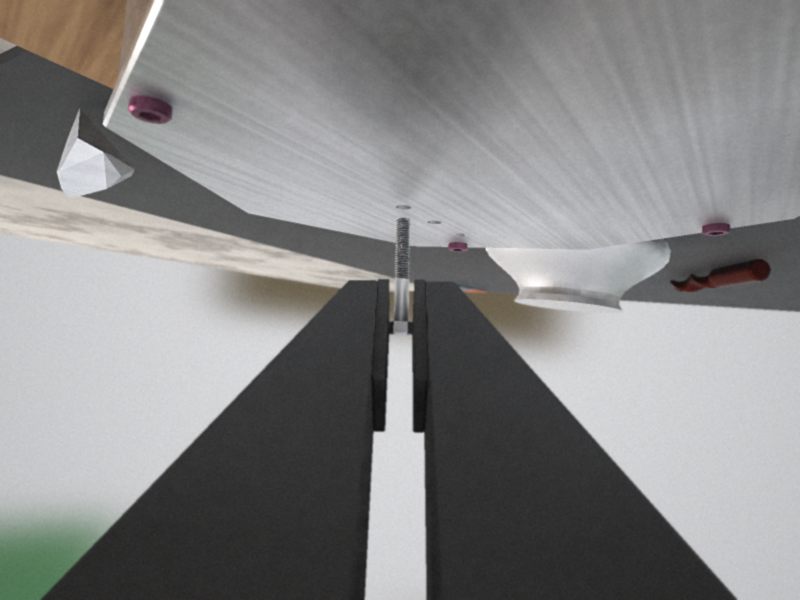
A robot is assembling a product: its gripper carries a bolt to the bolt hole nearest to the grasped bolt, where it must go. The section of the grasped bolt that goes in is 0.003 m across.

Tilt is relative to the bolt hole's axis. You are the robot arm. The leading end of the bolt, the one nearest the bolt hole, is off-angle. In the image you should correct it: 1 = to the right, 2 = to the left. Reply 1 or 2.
1

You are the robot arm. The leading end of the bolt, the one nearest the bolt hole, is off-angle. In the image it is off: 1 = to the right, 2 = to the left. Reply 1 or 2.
2

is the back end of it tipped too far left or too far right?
right
